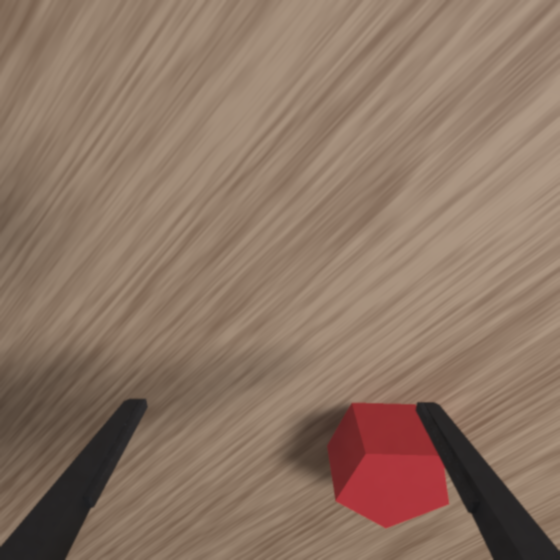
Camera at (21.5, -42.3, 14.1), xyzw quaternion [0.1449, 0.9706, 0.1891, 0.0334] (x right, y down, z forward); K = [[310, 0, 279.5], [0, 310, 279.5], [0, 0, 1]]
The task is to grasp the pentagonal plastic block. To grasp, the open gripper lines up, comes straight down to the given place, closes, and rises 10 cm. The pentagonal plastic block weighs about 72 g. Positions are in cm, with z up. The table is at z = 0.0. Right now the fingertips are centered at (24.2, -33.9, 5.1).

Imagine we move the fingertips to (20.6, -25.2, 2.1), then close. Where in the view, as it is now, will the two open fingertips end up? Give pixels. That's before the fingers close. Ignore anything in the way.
(297, 465) and (481, 468)

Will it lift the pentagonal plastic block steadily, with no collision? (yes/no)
yes
